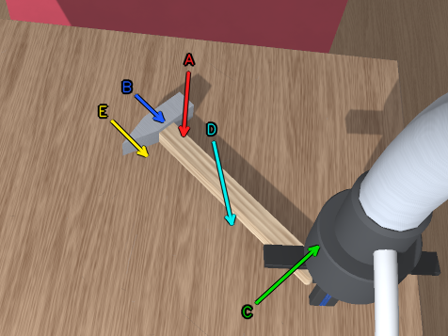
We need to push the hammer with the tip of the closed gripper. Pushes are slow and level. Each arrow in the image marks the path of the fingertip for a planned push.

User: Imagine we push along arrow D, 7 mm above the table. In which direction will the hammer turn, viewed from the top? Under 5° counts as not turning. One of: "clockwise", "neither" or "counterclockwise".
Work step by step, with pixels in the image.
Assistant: The push goes from (213, 142) to (231, 223).
In the image, it goes mostly down.
The center of mass is at (171, 132).
The push's line passes right of the center of mass.
Pushing down, right of the center of mass, turns it clockwise.
Answer: clockwise
